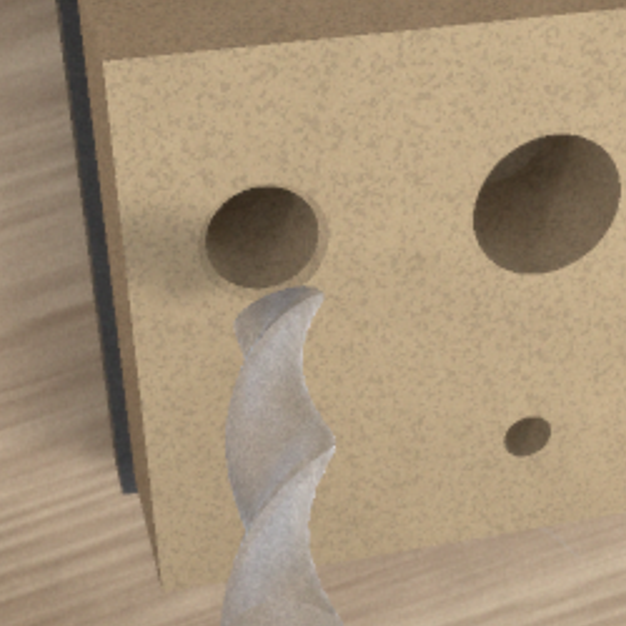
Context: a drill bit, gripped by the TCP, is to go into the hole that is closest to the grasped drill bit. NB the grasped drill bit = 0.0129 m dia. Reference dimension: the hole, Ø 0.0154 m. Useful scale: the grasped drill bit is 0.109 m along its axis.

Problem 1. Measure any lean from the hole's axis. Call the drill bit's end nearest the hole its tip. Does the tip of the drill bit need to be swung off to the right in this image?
No.
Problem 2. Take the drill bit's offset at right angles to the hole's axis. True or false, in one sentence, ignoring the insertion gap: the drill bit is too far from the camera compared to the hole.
True, it is too far from the camera.
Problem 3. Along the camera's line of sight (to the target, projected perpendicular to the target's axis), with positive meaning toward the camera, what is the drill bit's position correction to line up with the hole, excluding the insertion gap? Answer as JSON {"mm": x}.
{"mm": 4}
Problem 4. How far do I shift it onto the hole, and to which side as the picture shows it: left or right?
2 mm to the right
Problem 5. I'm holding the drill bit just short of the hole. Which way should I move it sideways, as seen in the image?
Right.
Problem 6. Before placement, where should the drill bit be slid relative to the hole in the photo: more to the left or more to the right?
It should be slid more to the right.
